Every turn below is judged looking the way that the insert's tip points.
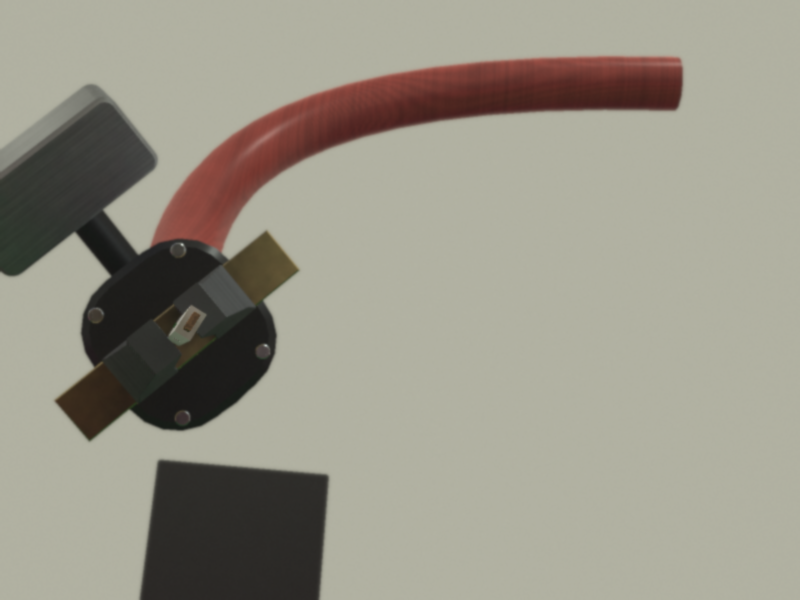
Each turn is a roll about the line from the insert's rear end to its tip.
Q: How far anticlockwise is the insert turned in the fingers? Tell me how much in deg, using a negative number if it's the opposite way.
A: -18
